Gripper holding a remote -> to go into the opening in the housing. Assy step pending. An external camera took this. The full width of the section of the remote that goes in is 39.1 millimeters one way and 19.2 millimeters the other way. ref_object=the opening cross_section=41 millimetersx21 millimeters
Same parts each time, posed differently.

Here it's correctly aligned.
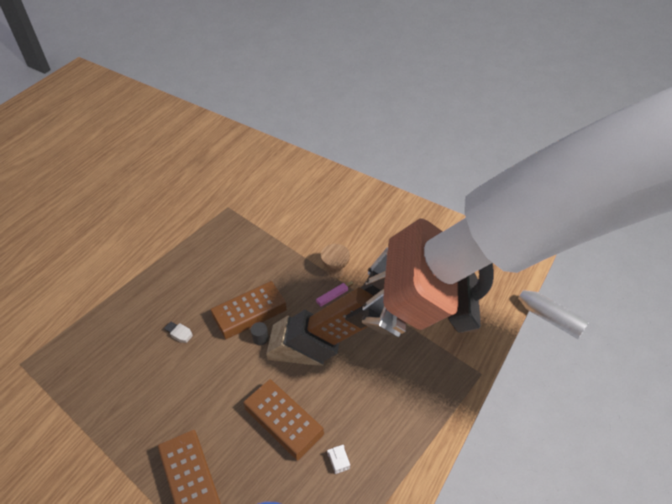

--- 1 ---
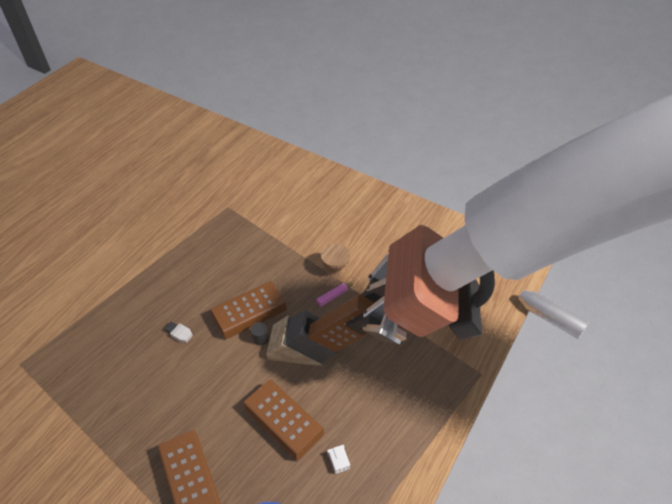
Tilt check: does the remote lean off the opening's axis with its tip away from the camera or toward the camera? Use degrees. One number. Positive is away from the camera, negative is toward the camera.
-0.4
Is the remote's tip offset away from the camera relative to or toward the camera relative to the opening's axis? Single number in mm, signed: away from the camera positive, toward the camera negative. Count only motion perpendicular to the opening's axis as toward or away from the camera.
-3.7
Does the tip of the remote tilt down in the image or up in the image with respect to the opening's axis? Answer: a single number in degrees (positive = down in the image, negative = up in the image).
+0.6
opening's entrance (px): (321, 331)

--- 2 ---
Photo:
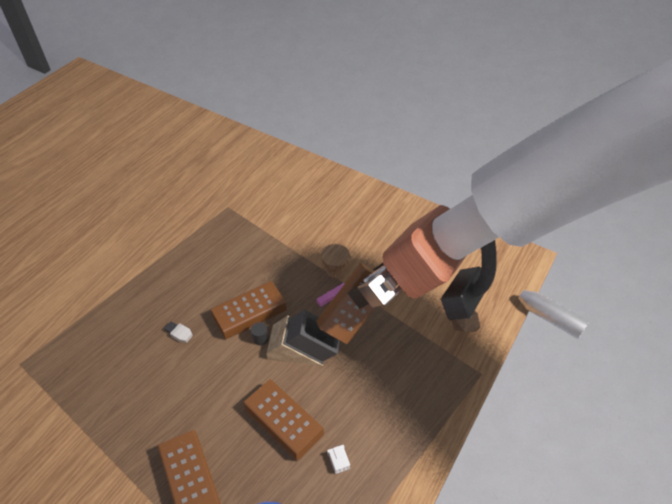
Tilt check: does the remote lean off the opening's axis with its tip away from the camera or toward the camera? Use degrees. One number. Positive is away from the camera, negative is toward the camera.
-27.6
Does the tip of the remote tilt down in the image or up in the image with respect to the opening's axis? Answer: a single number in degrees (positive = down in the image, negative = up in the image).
+22.1
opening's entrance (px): (321, 331)
